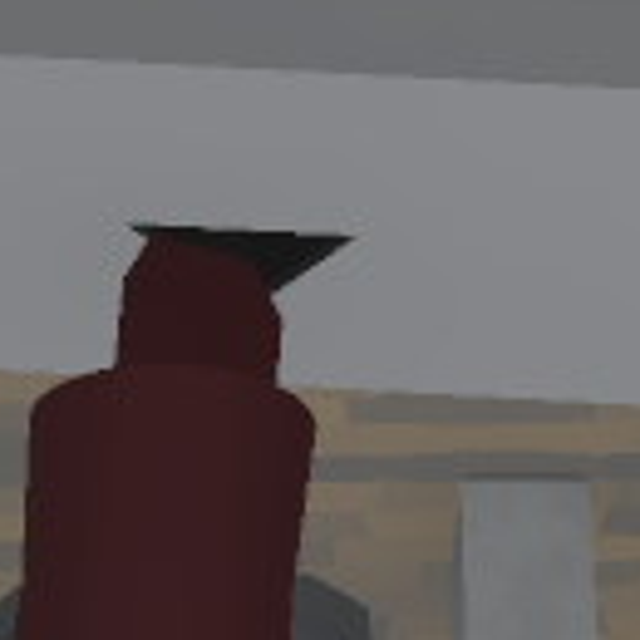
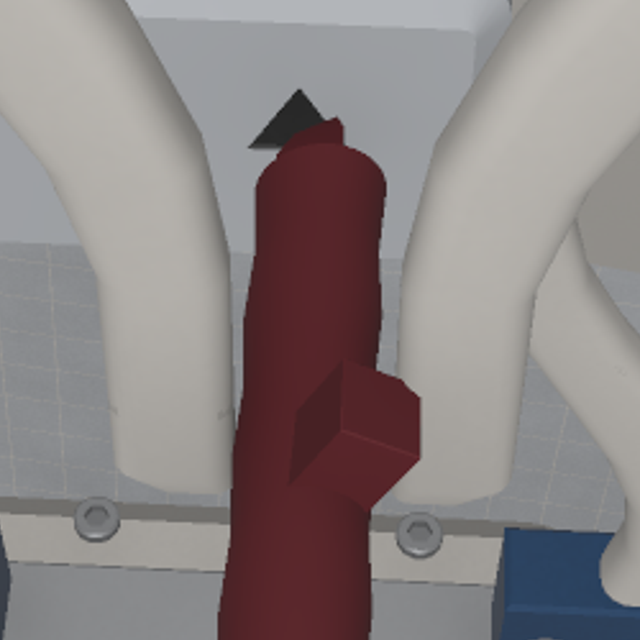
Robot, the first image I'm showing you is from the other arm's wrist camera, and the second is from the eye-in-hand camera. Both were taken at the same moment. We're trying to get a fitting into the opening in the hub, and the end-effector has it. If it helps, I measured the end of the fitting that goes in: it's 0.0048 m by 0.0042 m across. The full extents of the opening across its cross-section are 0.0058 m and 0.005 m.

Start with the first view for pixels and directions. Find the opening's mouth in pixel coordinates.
(243, 257)
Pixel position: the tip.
(188, 258)
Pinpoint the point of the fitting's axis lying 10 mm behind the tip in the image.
(155, 606)
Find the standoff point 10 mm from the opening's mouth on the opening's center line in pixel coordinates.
(212, 604)
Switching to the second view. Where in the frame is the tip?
(323, 133)
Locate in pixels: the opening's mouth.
(298, 130)
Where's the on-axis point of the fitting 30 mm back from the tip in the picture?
(298, 545)
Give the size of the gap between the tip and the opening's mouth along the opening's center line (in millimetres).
0 mm
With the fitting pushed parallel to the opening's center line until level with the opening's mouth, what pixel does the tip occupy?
(323, 131)
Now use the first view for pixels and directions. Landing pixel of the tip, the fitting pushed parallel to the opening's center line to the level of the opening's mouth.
(188, 253)
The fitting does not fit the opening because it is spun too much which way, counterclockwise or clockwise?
clockwise
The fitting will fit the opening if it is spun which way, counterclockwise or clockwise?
counterclockwise
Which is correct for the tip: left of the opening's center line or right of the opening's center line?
left
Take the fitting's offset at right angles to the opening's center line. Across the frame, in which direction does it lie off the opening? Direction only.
left
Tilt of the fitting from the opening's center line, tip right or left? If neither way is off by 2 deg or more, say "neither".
neither
